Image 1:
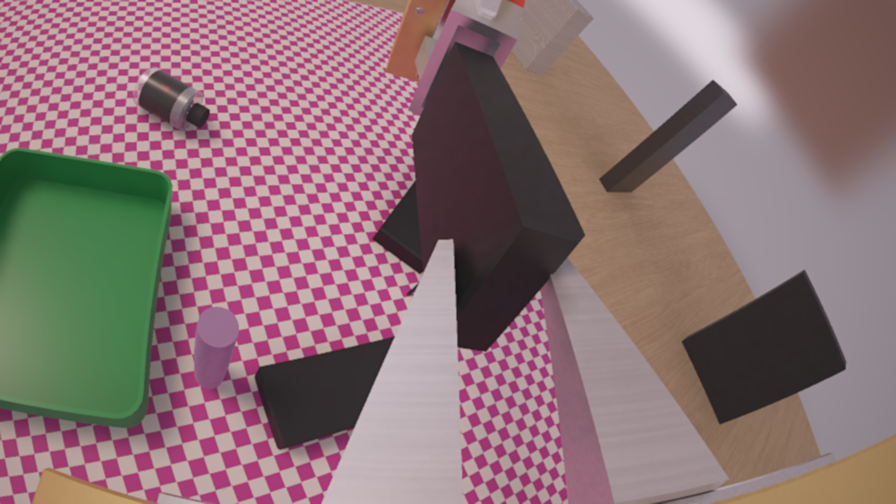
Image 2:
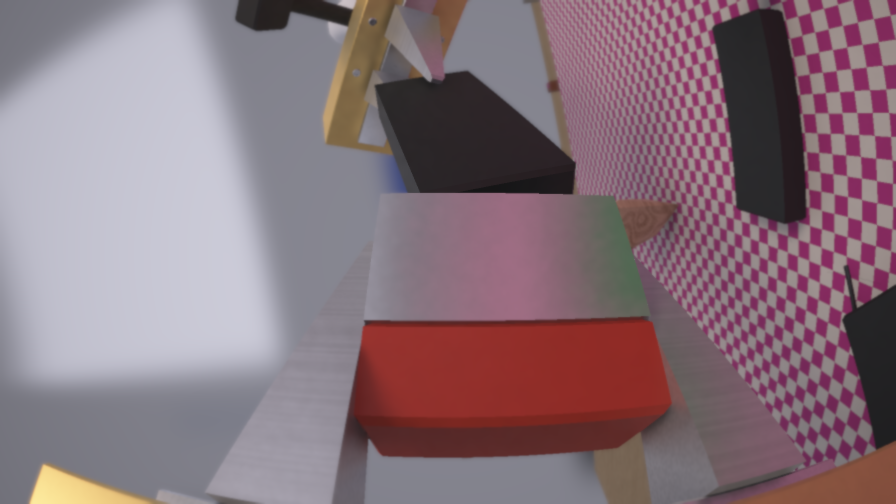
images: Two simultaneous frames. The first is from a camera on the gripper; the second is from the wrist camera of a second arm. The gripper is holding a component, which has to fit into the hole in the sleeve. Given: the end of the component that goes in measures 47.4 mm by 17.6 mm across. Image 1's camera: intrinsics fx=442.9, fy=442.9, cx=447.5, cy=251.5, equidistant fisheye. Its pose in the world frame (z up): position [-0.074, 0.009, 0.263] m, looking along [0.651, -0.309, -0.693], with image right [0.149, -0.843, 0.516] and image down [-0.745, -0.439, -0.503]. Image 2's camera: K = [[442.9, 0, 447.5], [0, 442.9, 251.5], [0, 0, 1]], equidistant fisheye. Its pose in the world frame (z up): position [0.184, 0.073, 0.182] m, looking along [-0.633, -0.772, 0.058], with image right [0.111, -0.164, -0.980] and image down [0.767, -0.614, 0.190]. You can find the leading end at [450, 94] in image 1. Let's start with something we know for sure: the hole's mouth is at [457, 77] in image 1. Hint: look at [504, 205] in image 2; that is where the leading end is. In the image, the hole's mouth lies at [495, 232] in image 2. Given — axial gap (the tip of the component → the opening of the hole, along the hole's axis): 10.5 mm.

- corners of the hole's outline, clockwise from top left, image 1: [458, 24], [500, 43], [457, 122], [421, 107]
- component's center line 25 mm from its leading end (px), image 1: [457, 121]
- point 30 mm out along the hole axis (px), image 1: [443, 115]
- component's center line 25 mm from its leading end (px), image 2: [477, 166]
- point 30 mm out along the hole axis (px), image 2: [488, 161]
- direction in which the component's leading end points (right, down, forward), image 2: [0.26, 0.59, -0.76]
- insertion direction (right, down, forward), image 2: [0.00, 0.78, -0.62]
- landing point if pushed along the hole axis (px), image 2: [507, 232]
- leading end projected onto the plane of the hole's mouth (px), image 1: [455, 82]
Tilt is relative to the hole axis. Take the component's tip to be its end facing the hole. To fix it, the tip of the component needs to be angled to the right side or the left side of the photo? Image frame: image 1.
It needs to be angled to the right side.
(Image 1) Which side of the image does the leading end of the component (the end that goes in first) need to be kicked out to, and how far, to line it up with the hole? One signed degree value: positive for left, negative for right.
-14°
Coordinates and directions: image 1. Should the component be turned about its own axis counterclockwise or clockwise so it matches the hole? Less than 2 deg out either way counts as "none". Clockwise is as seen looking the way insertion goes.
counterclockwise
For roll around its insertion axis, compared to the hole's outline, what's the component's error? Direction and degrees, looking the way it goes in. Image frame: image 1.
Clockwise 3°
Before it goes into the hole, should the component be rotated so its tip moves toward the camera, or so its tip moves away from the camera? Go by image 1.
It should be rotated so its tip moves toward the camera.
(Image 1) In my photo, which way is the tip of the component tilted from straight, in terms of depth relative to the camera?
Away from the camera
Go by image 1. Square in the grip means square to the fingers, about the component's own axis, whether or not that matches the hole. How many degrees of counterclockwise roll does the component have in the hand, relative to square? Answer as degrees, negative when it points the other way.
-24
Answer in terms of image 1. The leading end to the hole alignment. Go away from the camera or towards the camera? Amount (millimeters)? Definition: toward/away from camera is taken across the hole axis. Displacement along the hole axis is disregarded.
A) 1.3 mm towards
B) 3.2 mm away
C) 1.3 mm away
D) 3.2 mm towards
D
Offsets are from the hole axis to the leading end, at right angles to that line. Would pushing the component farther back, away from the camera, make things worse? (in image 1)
Yes
